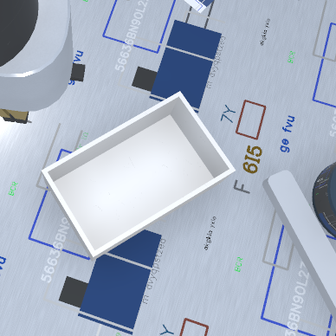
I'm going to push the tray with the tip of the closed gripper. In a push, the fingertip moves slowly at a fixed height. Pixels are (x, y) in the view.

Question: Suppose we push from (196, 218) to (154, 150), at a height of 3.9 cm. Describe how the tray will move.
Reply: It slides, and turns counterclockwise by about 30° (seen from above).
